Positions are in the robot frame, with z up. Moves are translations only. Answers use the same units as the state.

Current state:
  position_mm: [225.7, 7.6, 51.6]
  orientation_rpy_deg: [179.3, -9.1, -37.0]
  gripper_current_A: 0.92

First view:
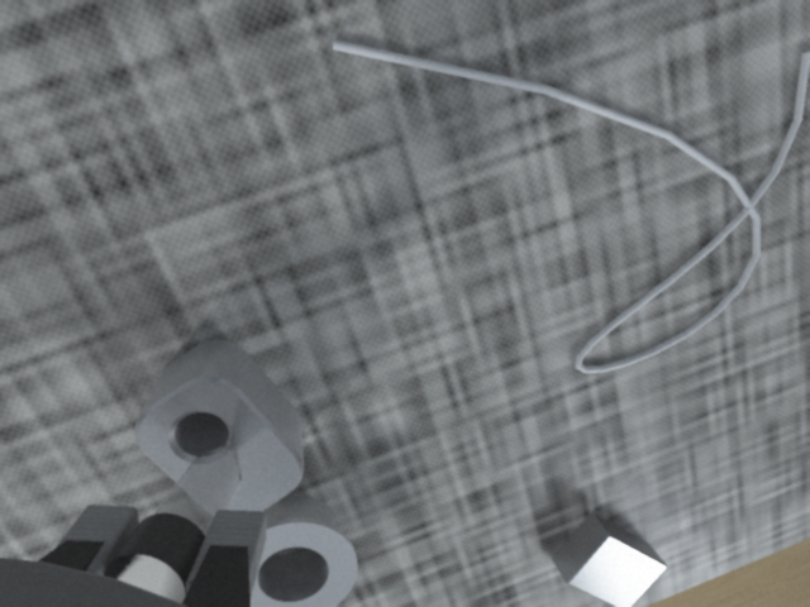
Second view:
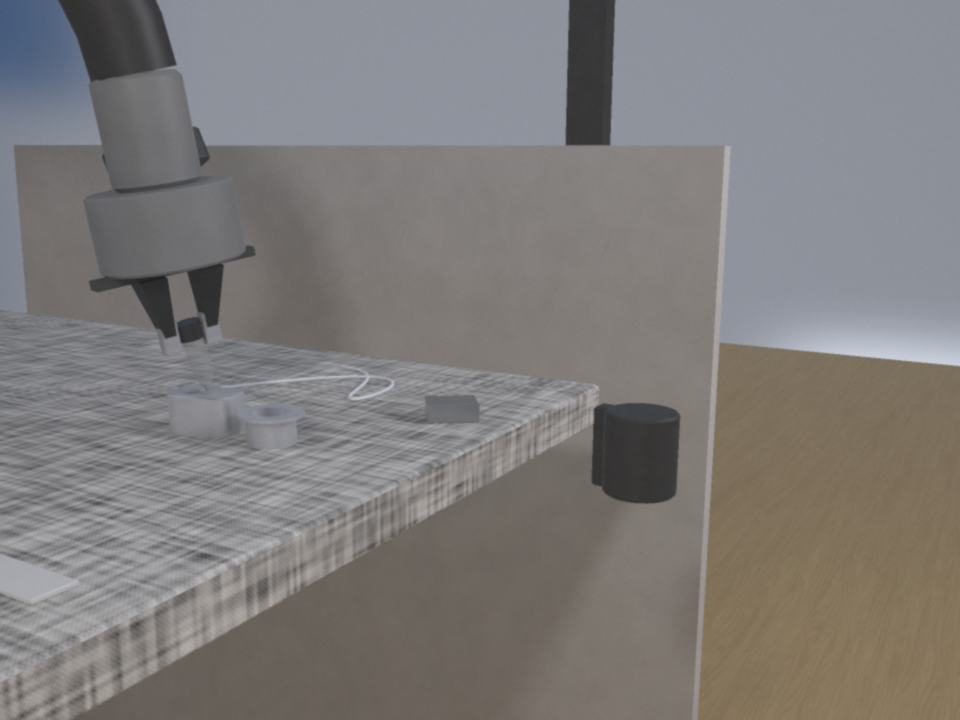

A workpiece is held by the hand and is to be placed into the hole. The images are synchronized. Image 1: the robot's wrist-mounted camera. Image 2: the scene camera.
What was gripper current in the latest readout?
0.92 A
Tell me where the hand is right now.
[225.7, 7.6, 51.6]
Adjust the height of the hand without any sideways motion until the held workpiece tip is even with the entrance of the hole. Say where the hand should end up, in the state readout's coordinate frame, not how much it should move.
[225.7, 7.6, 51.0]
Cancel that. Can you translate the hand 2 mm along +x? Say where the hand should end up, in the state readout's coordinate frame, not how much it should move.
[227.7, 7.6, 51.6]
